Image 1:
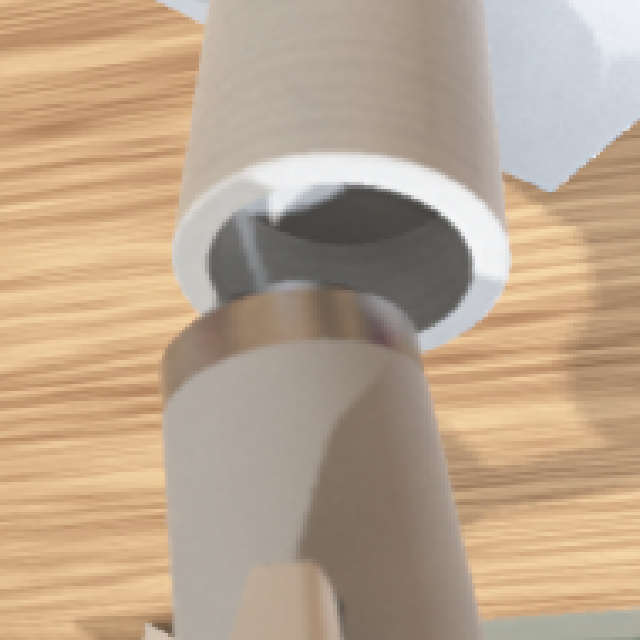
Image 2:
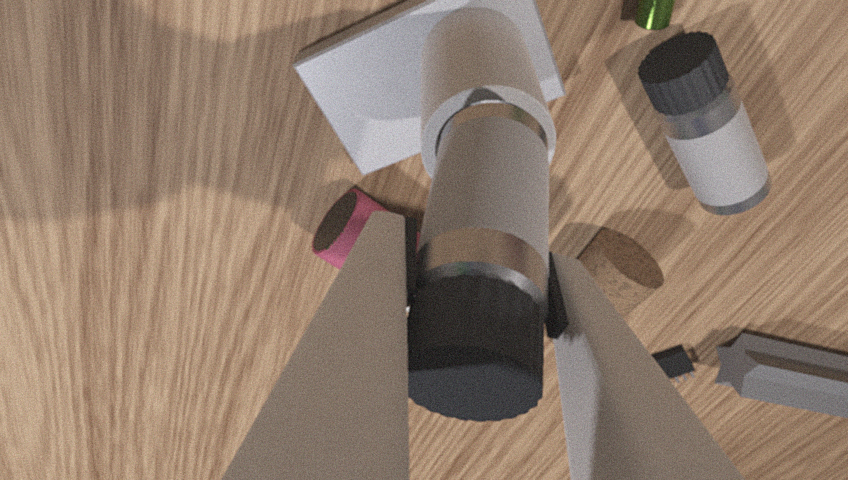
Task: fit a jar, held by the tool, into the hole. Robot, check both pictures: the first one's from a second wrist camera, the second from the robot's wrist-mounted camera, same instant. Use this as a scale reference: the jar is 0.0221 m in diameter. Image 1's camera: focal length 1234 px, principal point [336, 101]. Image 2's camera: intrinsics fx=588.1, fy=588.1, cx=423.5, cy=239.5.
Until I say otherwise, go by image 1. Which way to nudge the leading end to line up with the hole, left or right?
Right
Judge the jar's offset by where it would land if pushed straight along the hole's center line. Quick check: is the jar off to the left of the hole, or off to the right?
It's off to the left.
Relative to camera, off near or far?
Far
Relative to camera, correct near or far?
Near
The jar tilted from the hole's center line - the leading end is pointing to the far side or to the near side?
Near side
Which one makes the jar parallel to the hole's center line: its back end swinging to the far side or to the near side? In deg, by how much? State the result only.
Near side, 4°
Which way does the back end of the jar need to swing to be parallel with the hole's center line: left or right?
Left
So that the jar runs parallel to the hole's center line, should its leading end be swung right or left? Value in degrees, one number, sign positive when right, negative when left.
10
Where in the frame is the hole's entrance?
[340, 271]
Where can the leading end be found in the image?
[286, 340]
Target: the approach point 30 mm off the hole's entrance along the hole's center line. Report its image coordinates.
[331, 610]
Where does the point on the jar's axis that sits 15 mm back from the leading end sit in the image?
[310, 506]
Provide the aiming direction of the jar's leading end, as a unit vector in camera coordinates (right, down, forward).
[-0.15, -0.74, 0.66]
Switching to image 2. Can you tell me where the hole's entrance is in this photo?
[488, 148]
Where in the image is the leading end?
[494, 142]
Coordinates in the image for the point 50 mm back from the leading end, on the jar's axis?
[472, 345]
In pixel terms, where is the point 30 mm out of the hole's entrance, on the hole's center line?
[502, 236]
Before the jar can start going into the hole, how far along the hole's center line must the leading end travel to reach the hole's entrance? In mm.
6 mm
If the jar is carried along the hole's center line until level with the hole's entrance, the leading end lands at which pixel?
[491, 128]
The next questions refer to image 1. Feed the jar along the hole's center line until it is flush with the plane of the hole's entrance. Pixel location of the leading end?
[290, 286]
